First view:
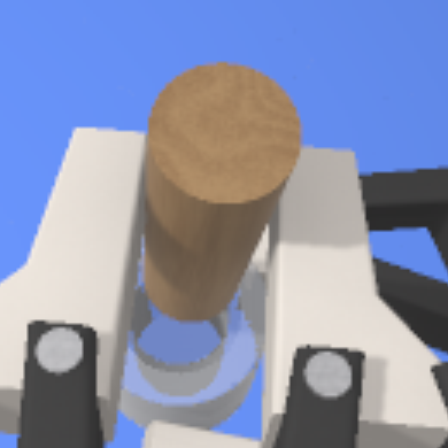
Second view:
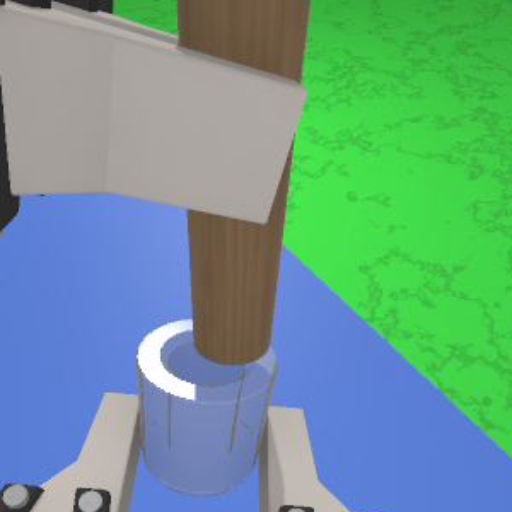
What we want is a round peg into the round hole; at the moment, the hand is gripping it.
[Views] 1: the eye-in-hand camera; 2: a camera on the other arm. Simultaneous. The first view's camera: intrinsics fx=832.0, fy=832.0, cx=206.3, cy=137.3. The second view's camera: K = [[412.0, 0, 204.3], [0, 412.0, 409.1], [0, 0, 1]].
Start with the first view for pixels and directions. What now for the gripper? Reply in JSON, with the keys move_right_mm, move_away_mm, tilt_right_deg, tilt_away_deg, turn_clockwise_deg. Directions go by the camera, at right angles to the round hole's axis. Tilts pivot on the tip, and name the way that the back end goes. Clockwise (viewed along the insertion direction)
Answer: {"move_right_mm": -1.8, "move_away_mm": -4.6, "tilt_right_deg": -3, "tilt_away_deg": 5, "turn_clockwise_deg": 0}
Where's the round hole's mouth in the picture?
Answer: [179, 310]
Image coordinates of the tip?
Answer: [191, 274]
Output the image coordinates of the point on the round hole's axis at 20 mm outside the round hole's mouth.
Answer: [179, 270]
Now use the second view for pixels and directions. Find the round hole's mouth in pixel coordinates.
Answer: [207, 355]
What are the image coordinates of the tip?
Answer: [231, 340]
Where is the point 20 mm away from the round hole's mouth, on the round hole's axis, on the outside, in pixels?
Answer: [214, 268]
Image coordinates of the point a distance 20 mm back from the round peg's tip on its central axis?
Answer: [234, 248]
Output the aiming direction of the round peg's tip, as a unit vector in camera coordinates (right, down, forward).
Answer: [0.02, 0.69, 0.73]
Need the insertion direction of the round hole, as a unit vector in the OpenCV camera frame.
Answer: [-0.06, 0.73, 0.69]
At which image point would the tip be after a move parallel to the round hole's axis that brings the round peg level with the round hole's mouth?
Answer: [229, 360]
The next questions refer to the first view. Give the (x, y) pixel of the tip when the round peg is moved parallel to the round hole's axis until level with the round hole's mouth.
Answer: [190, 284]
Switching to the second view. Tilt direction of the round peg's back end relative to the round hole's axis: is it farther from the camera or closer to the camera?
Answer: Closer
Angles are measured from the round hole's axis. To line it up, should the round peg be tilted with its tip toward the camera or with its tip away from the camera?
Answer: Tilt it 4° with its tip toward the camera.
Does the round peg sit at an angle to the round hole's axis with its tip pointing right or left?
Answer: Right
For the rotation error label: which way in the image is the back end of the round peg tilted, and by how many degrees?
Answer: Left, 4°
